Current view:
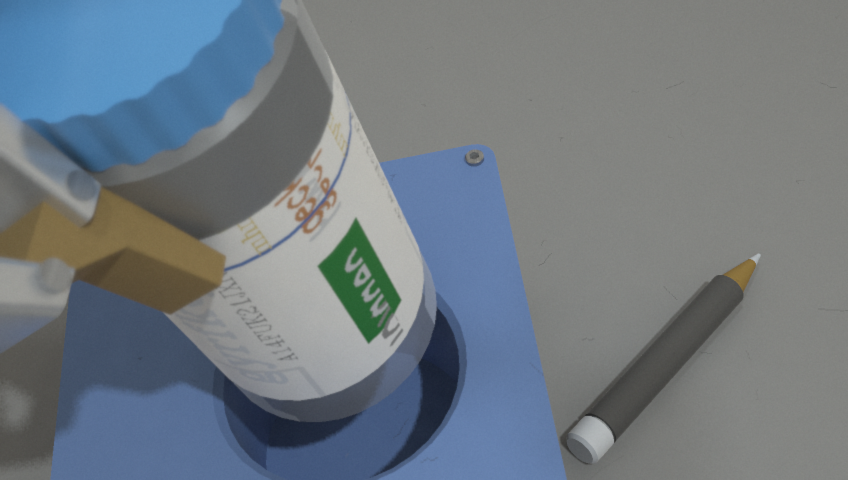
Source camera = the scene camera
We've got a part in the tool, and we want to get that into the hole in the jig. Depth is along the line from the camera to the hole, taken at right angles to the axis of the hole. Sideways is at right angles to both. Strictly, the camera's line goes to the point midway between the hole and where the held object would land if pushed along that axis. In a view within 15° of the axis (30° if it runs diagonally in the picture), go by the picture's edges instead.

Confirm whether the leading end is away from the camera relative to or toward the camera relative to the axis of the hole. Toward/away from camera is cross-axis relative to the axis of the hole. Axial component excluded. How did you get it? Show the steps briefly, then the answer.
Leading end at [330, 319], hole at [338, 368]
Gap along the axis ≈ 9.6 mm
Pushed straight in, it lands at [339, 340]
Its miss has a component of 25.0 px away from the camera
Scale that way ≈ 3.48 px/mm
Offset = 25.0 / 3.48 = 7.2 mm
Answer: Away

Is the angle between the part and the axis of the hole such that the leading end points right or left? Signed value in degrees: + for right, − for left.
+7

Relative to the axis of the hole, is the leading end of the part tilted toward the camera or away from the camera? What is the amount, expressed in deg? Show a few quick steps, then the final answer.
Leading end at [330, 319]
50 mm back along its center line: [253, 209]
If it were straight, that would be at [274, 183]
The difference has a component of 14.3 px toward the camera
At about 3.75 px/mm, that's 14.3 / 3.75 = 3.8 mm
Its back end leans asin(3.8 / 50) = 4° that way, so its leading end points away from the camera
Answer: 4° away
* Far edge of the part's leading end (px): [296, 243]
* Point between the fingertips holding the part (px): [223, 145]
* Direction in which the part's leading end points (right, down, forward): [0.23, 0.49, 0.84]
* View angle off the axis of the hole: 33°
